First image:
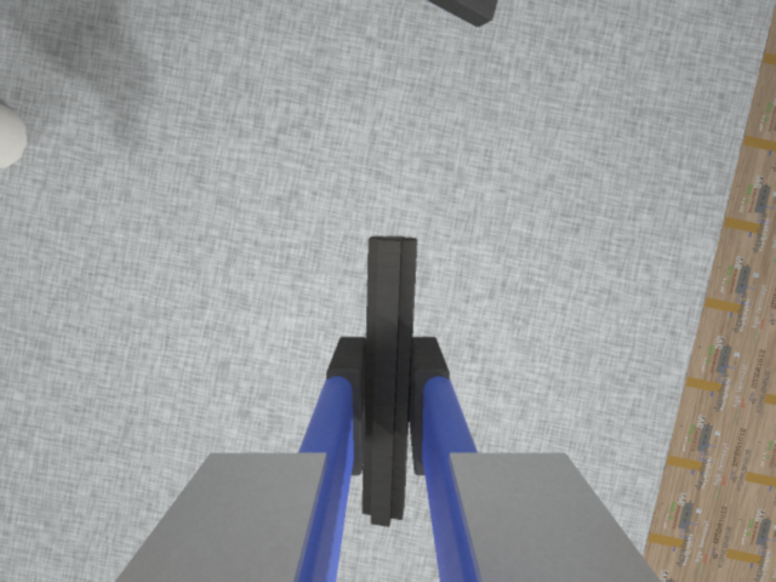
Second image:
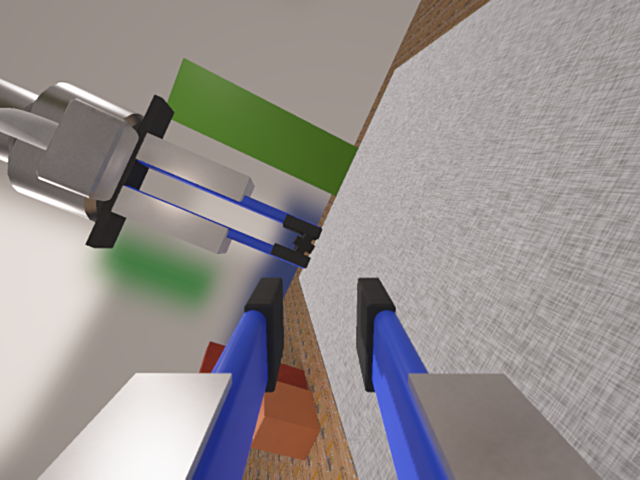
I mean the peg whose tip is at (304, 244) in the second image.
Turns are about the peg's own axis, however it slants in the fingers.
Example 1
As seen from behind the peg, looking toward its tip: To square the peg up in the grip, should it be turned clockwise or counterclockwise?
clockwise
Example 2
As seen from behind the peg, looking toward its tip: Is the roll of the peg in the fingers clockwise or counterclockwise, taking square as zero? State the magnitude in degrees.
counterclockwise, 9 degrees
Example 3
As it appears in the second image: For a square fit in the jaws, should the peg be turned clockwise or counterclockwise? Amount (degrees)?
counterclockwise, 9 degrees
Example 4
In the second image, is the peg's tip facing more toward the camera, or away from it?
toward
